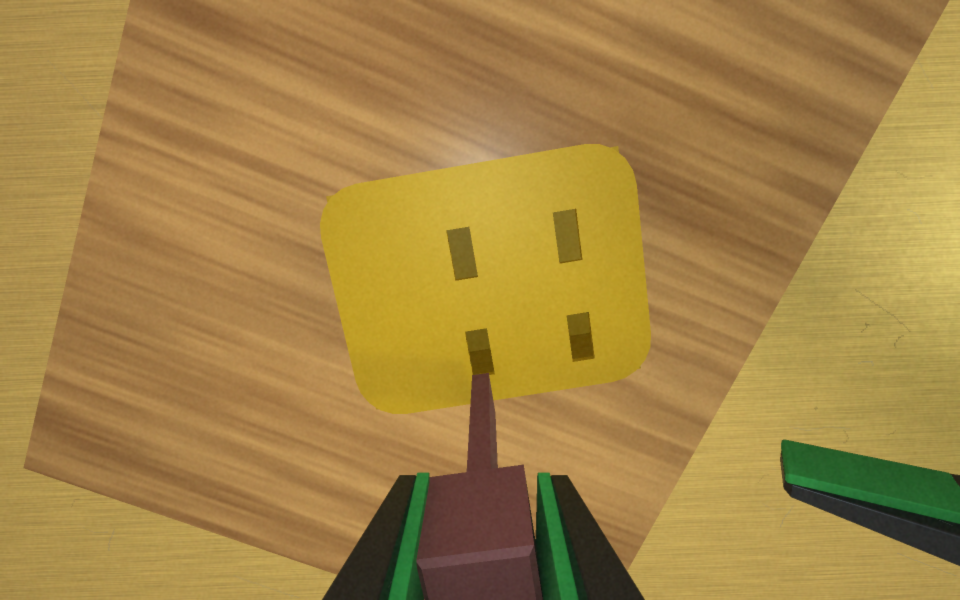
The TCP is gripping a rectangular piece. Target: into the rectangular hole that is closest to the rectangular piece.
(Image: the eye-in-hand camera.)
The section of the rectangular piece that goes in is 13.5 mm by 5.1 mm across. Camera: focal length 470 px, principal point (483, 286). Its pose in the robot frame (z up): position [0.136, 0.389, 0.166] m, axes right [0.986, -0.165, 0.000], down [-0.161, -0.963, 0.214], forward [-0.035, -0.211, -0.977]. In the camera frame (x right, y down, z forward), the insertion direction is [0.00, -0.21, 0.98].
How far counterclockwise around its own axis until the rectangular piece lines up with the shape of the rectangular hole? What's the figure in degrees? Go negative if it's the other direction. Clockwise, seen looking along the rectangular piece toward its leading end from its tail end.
0.6

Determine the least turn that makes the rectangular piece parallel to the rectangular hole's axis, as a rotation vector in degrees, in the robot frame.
[-3, 1, 0]

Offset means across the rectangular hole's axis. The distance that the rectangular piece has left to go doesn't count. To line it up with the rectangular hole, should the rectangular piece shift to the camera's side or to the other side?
the camera's side

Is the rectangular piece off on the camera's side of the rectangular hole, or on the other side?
the other side

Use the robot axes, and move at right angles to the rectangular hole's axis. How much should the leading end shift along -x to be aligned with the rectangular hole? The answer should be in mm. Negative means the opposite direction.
-0.6

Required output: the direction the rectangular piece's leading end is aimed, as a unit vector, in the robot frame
[0.01, 0.05, -1.00]

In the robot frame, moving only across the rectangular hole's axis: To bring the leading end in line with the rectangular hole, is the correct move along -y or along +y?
+y

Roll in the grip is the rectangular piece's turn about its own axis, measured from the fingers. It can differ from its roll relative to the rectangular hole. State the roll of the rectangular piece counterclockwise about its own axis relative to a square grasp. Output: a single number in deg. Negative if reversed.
8.9

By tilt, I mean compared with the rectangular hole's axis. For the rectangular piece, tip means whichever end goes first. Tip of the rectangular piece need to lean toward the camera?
No

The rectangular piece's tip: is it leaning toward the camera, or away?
toward
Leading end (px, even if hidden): (483, 392)
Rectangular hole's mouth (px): (479, 353)
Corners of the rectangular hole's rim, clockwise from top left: (464, 331), (486, 328), (494, 374), (473, 377)
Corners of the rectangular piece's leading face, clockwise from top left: (475, 376), (486, 374), (492, 409), (481, 410)
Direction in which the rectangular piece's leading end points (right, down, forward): [0.00, -0.26, 0.97]
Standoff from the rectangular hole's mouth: 5.1 mm
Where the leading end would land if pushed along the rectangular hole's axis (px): (483, 385)
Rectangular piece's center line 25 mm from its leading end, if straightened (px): (484, 435)
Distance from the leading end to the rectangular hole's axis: 10.9 mm
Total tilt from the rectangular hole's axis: 2.7°
